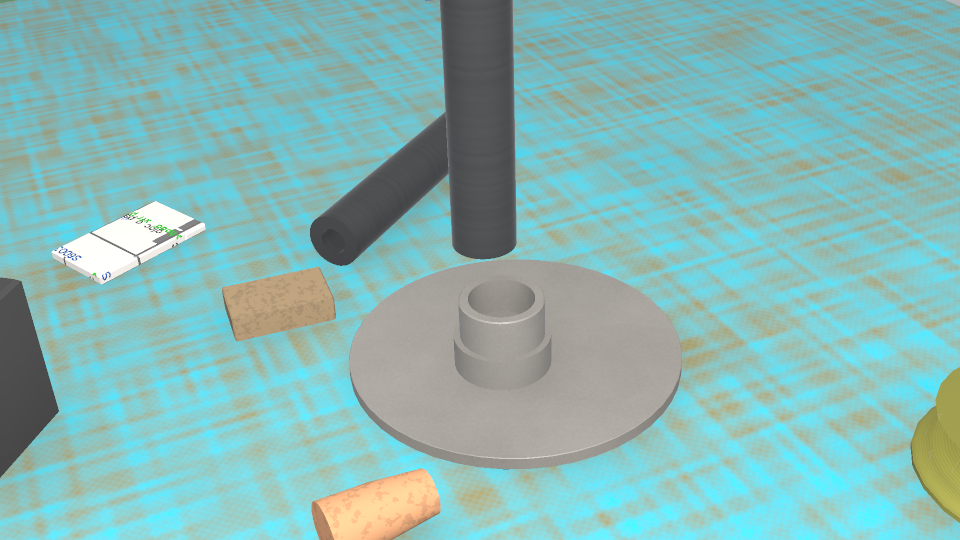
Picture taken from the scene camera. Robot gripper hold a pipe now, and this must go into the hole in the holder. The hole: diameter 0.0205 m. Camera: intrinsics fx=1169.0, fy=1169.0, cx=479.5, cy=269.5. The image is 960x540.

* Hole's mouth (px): [501, 298]
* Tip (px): [484, 242]
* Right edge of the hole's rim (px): [535, 297]
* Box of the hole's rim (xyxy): [467, 279, 535, 317]
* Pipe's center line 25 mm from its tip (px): [482, 171]
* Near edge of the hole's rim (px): [502, 317]
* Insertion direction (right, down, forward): [0.03, 0.84, 0.54]
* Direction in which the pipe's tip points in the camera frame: [0.03, 0.84, 0.54]
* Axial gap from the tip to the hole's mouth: 0.86 cm
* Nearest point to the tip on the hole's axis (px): [500, 274]
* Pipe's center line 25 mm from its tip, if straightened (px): [482, 171]
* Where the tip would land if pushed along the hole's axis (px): [485, 265]
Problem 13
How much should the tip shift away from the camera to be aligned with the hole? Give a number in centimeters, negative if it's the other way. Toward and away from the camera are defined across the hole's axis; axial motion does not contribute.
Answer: -1.88
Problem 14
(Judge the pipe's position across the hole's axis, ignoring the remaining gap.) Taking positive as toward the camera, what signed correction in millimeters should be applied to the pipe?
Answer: +18.8 mm
